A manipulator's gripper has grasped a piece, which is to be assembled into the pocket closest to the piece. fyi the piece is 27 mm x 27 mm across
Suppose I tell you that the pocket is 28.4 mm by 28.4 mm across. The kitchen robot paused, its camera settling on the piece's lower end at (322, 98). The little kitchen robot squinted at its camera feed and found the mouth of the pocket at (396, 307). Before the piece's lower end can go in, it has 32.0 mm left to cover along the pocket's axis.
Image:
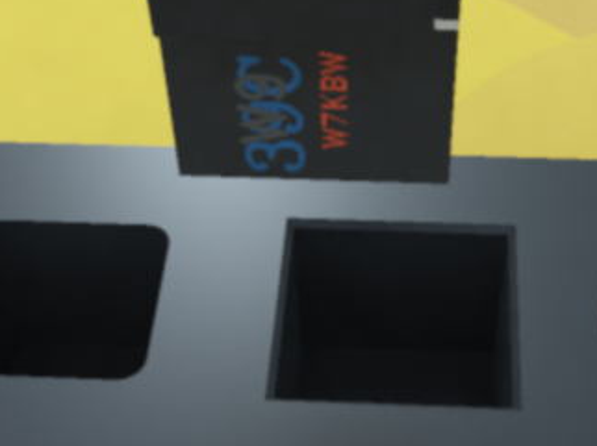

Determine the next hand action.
Move the piece 0.85 cm to the right and 0.23 cm toward the viewer. Then slide it straight in.
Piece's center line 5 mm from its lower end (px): (321, 61)
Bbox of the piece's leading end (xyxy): [191, 22, 441, 183]
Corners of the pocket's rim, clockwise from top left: (293, 222), (508, 229), (513, 403), (273, 394)
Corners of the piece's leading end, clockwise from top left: (220, 22), (441, 28), (438, 183), (191, 176)
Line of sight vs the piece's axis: 50°
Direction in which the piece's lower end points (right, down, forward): [0.02, 0.63, 0.77]
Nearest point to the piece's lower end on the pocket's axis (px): (402, 111)
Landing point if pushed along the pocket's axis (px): (329, 294)
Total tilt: 0°
